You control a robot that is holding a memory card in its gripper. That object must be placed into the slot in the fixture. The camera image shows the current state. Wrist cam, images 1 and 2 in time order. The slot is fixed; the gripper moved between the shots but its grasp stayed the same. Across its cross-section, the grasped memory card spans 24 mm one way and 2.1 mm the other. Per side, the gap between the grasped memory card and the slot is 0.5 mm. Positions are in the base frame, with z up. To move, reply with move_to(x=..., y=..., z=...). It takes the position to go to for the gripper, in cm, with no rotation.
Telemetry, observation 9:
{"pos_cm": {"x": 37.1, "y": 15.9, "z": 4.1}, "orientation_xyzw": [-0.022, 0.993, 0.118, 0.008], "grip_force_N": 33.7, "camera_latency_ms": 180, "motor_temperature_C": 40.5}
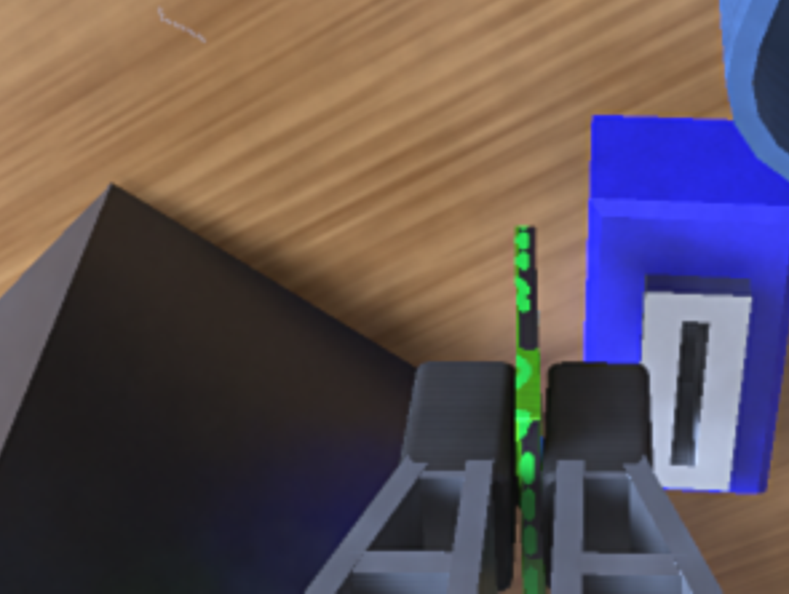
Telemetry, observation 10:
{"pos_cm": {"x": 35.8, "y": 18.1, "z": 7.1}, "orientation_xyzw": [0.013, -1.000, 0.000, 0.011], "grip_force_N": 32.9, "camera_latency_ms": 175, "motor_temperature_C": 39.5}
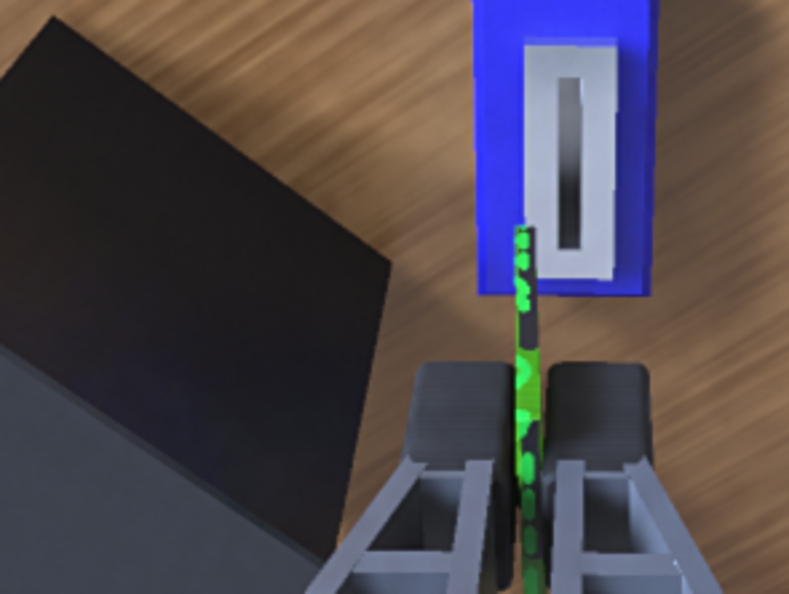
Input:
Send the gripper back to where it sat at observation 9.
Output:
move_to(x=37.1, y=15.9, z=4.1)
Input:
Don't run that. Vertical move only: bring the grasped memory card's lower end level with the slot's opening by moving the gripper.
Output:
move_to(x=35.8, y=18.1, z=3.6)
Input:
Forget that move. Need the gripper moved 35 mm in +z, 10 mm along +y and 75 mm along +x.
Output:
move_to(x=43.3, y=19.1, z=10.6)
